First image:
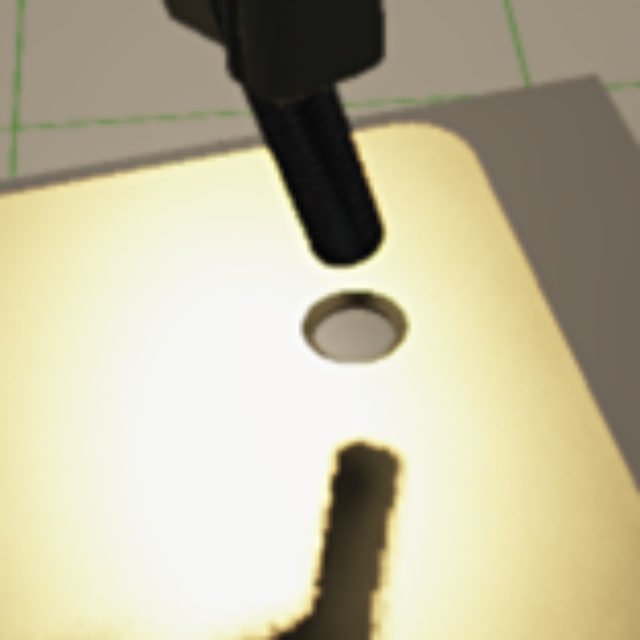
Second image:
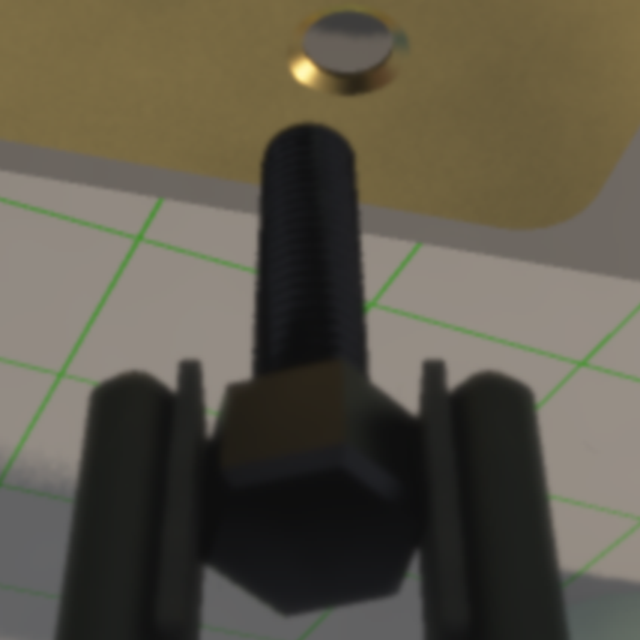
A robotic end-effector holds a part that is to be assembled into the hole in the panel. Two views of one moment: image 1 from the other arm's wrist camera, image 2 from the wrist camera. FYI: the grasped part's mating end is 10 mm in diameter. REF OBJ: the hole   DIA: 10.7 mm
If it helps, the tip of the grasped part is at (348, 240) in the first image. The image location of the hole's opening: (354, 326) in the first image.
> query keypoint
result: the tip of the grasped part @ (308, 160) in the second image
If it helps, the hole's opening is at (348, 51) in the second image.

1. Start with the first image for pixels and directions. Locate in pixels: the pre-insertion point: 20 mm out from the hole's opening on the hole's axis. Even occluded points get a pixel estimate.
(350, 208)

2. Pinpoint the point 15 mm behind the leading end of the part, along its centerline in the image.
(316, 155)

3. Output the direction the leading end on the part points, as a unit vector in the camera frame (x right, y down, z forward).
[0.20, 0.59, 0.78]

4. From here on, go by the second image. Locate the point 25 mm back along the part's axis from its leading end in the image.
(310, 316)

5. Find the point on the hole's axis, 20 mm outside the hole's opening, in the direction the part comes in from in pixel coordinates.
(352, 181)

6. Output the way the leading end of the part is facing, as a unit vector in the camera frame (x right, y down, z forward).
[-0.01, -0.47, 0.88]

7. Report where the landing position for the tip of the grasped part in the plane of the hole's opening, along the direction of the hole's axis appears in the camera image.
(308, 32)

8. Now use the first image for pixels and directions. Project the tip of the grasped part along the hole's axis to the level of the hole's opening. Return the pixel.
(352, 356)

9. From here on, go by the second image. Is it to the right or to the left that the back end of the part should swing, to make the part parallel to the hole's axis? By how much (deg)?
1° left

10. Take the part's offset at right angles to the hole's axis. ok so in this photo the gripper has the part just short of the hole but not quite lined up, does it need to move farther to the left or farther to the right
farther to the right

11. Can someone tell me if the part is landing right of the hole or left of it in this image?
It's landing left of it.

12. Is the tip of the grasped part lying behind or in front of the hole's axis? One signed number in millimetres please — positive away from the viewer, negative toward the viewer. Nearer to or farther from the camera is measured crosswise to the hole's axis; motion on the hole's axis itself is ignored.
-3

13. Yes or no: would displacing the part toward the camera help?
No

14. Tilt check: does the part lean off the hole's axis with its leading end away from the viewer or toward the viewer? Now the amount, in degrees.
14° away
